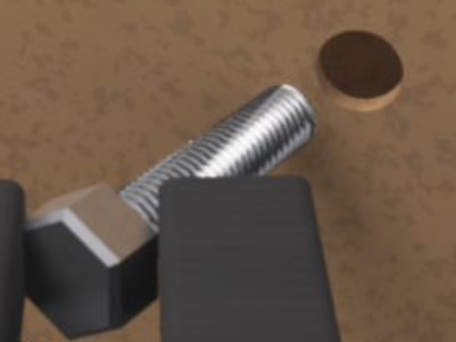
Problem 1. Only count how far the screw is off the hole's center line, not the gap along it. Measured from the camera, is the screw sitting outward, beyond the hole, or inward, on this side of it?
Outward
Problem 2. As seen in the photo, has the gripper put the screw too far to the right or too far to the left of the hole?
It has put it too far to the left.
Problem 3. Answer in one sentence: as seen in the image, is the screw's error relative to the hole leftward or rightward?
Its error is leftward.
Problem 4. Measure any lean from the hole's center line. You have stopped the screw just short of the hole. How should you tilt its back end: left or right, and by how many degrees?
Right, 20°
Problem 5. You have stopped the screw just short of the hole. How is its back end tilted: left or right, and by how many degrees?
Left, 20°
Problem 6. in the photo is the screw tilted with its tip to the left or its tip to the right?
right
